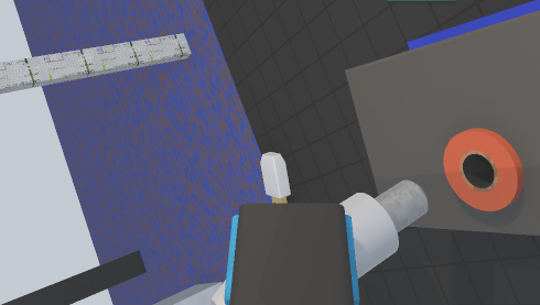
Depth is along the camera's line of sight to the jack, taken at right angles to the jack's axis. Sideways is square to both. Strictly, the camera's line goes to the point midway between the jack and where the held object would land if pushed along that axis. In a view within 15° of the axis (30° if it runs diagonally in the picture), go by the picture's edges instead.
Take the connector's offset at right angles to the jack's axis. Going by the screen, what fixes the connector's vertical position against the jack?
Bring it lower
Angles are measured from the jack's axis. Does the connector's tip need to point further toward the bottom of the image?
Yes
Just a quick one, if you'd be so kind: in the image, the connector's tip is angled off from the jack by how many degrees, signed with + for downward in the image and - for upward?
-6°
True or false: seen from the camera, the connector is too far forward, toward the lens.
True
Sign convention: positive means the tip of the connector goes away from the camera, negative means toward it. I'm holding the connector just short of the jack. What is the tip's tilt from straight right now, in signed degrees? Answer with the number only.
-11
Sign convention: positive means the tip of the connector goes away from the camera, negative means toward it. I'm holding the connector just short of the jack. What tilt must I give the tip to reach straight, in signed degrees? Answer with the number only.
11
